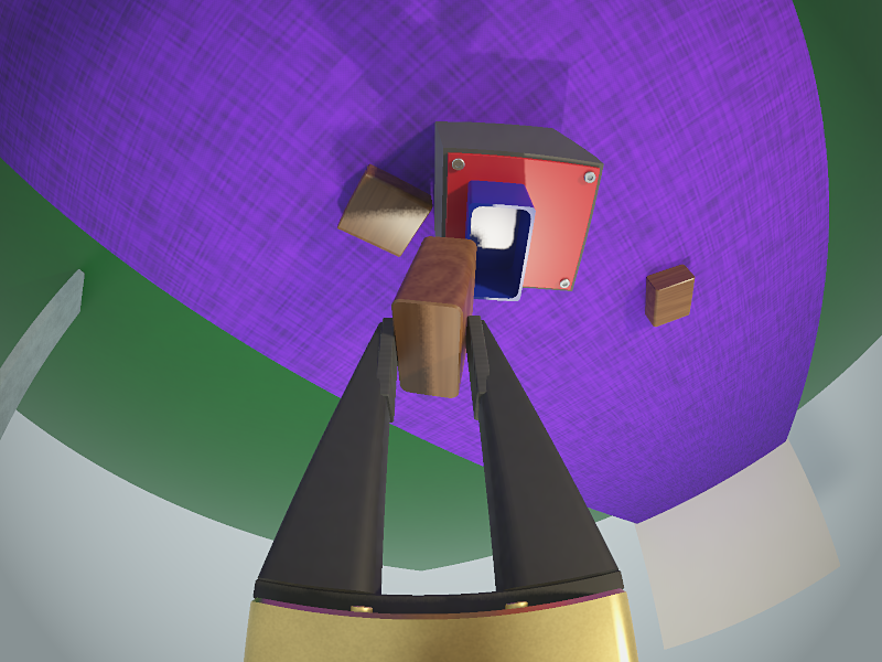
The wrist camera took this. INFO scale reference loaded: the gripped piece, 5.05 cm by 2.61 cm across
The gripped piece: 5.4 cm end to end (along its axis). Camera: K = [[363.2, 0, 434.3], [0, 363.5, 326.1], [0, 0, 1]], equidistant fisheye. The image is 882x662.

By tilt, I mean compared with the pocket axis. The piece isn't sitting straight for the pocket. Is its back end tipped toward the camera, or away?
Toward
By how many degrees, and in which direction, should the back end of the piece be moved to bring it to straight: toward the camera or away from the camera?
3°, away from the camera
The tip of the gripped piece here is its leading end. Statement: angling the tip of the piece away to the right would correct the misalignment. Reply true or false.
false
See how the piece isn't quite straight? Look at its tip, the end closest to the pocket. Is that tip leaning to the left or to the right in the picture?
Right
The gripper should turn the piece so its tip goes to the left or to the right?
So the tip goes to the left.
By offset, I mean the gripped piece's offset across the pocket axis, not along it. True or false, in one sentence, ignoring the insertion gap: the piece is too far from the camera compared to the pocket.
True, it is too far from the camera.
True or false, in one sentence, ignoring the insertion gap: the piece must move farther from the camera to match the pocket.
False, it must not move farther from the camera.
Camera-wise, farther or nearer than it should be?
Farther
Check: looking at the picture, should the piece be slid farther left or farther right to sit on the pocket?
Farther right
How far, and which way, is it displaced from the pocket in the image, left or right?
24.5 mm left
